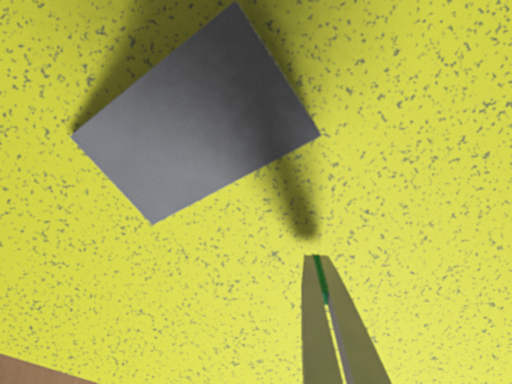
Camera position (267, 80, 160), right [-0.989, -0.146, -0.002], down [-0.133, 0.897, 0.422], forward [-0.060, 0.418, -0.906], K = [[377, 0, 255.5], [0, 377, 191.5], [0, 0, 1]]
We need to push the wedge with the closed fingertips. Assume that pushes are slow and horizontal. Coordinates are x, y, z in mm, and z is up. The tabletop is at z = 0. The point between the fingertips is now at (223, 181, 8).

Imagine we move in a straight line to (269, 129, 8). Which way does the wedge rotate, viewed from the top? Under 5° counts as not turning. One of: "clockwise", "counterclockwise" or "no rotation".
no rotation
